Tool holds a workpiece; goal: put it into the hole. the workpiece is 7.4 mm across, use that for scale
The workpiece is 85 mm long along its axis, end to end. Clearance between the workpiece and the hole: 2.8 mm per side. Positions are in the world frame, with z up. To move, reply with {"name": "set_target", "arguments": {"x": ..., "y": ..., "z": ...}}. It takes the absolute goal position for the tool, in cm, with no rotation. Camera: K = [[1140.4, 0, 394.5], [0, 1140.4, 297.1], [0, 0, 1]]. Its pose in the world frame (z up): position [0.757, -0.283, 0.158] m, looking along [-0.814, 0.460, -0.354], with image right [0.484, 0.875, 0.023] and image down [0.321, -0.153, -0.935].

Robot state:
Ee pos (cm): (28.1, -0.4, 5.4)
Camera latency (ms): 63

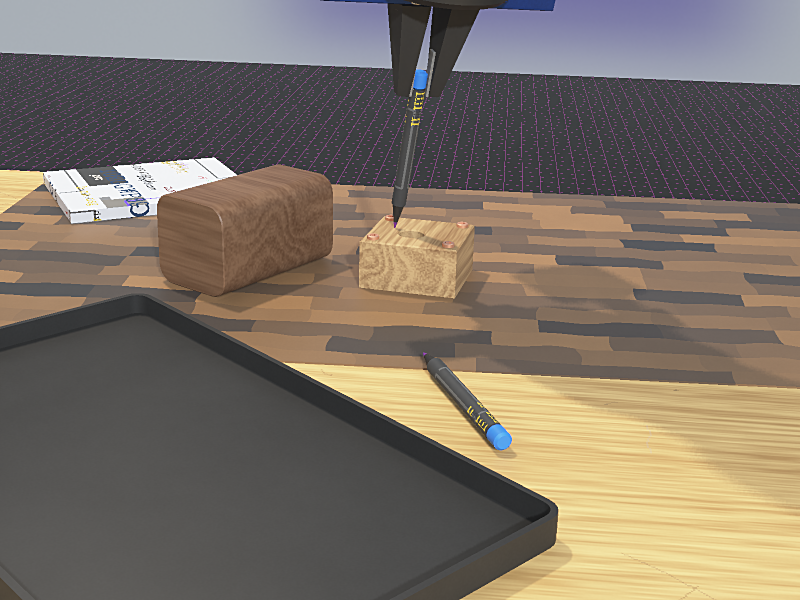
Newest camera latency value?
63 ms
